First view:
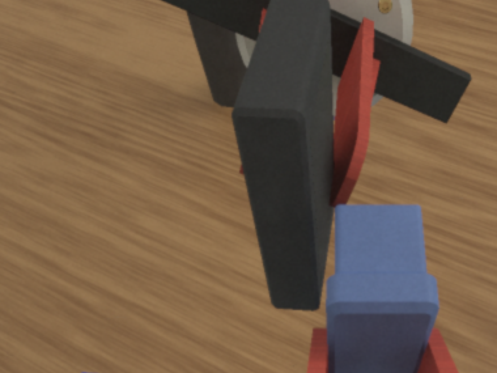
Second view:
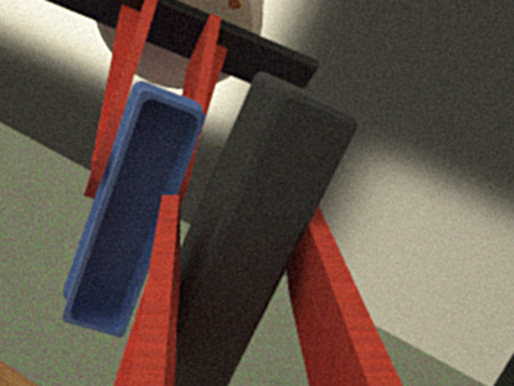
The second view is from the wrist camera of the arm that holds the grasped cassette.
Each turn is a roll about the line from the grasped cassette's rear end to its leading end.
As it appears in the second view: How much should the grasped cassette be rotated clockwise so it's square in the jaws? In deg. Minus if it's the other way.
-22

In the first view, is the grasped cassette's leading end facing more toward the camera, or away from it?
Toward

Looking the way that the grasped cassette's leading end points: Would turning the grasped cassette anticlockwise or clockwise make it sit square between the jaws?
Anticlockwise

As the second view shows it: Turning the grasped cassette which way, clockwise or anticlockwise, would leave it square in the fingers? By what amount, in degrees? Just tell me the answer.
Anticlockwise, 22°

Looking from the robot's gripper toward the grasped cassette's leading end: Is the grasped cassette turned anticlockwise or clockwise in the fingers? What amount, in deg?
Clockwise, 22°
